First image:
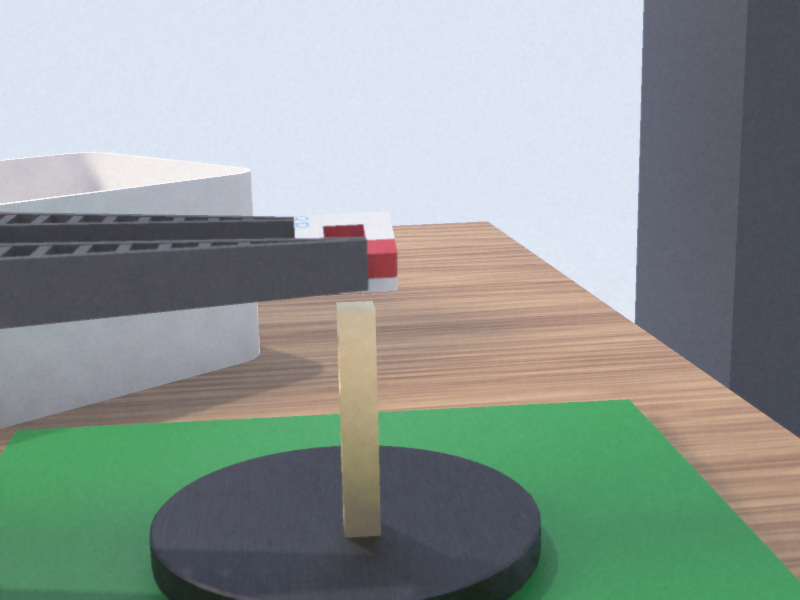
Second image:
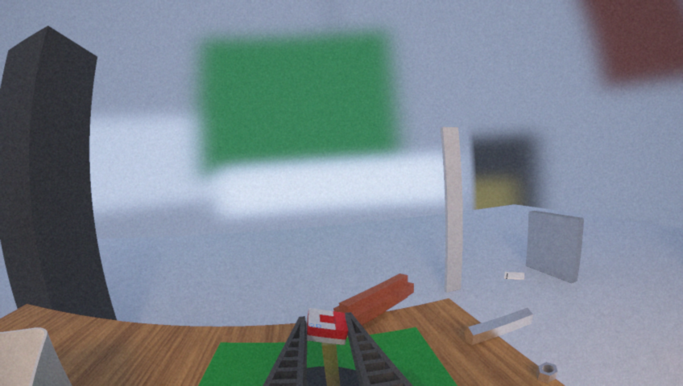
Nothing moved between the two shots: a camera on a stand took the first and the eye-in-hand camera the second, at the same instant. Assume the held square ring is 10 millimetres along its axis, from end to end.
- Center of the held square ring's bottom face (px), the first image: (345, 272)
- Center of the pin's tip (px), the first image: (355, 305)
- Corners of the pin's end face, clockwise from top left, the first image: (336, 302), (372, 300), (375, 309), (337, 311)
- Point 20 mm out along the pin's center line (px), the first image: (352, 218)
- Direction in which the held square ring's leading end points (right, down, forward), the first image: [0.00, 0.88, 0.47]
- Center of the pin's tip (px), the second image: (328, 341)
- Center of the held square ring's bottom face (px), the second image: (324, 332)
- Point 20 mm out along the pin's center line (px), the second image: (325, 312)
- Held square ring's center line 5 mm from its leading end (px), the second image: (326, 325)
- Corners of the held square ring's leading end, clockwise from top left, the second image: (306, 321), (341, 325), (345, 345), (305, 340)
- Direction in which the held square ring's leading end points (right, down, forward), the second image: [-0.20, 0.98, 0.05]
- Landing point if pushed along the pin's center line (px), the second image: (325, 343)
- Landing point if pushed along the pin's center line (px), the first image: (346, 304)
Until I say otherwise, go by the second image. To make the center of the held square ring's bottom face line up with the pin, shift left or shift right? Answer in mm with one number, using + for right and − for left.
+1.7
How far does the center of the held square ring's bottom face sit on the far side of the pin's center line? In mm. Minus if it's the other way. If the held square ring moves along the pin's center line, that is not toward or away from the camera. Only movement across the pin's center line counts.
-2.0
